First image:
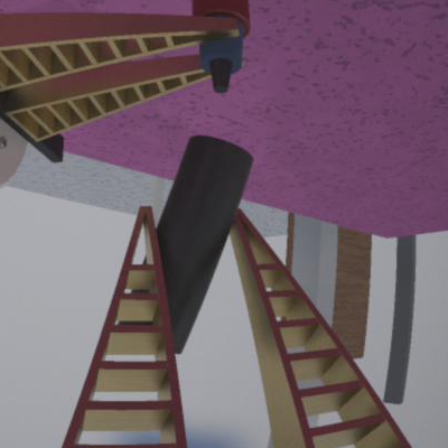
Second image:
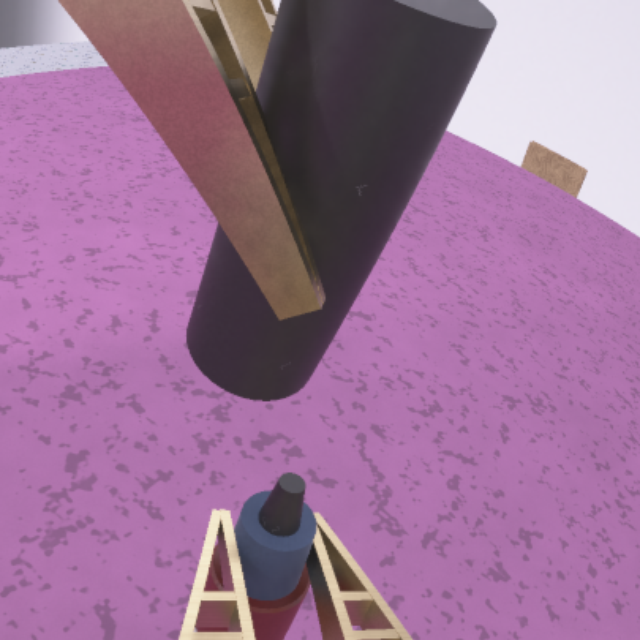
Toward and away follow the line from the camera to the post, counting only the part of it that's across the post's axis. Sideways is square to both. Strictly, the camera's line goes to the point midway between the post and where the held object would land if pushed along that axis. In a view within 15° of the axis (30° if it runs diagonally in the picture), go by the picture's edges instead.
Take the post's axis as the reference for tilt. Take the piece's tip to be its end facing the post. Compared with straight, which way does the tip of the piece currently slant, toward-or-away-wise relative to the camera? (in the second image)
Away from the camera
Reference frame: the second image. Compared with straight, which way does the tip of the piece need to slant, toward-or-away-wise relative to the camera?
Toward the camera
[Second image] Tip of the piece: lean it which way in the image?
Right
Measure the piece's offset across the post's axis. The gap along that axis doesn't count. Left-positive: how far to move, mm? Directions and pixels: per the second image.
-11.6 mm
